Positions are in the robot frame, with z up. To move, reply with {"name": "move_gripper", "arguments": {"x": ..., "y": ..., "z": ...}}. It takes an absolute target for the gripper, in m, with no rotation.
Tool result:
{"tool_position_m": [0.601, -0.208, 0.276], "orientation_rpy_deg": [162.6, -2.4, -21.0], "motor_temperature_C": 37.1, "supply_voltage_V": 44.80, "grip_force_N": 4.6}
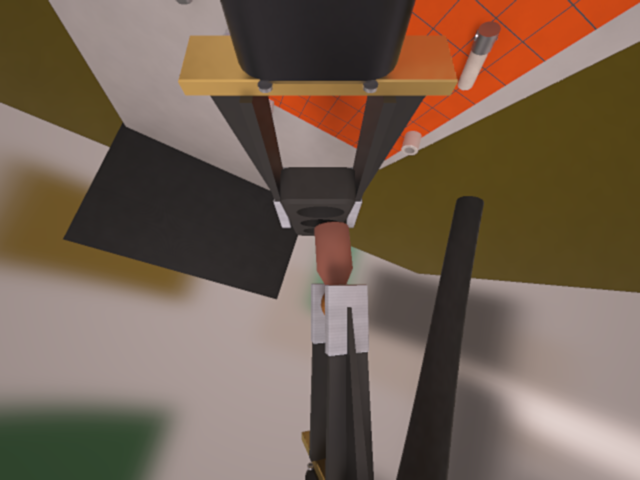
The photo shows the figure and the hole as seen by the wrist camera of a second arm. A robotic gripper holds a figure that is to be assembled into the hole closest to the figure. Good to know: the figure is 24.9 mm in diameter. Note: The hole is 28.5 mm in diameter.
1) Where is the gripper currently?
[0.601, -0.208, 0.276]

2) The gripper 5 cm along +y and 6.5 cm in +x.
{"name": "move_gripper", "arguments": {"x": 0.666, "y": -0.158, "z": 0.276}}
